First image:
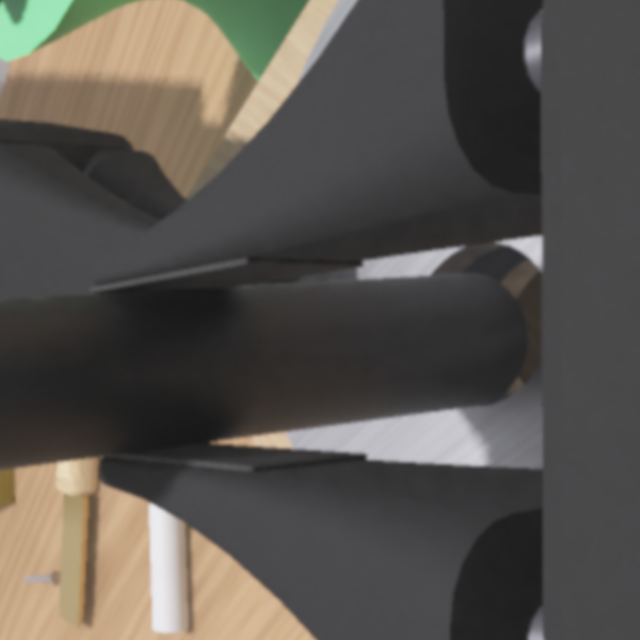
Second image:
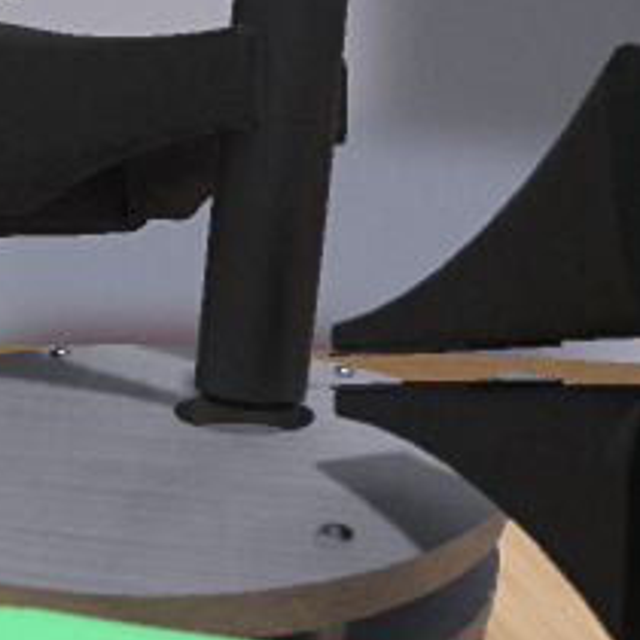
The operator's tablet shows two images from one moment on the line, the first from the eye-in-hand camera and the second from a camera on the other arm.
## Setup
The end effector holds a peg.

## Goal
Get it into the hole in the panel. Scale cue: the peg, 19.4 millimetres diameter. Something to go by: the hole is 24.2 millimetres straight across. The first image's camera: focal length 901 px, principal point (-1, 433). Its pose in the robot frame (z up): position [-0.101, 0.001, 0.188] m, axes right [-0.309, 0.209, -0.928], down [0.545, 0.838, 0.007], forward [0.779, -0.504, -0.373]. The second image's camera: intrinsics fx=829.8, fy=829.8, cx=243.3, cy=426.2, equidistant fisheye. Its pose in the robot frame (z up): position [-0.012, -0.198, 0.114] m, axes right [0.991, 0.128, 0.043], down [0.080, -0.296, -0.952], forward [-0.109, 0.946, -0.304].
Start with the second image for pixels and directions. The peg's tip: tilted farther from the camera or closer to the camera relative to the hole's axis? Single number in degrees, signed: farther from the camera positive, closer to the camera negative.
-4.9
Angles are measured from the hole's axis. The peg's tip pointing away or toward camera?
toward
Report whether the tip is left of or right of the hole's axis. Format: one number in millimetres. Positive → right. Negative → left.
0.7
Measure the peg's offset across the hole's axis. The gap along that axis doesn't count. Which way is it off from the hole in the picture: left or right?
Right
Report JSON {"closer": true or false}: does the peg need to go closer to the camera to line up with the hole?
{"closer": true}
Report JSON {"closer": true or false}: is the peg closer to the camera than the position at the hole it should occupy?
{"closer": false}
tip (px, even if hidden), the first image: (475, 339)
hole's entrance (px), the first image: (475, 325)
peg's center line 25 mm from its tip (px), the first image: (343, 352)
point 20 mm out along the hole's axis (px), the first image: (371, 319)
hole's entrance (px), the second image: (244, 412)
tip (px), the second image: (249, 402)
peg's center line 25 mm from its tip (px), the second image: (264, 256)
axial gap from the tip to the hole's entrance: 1.1 mm
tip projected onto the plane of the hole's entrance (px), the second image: (248, 408)
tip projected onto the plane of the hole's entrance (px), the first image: (481, 340)
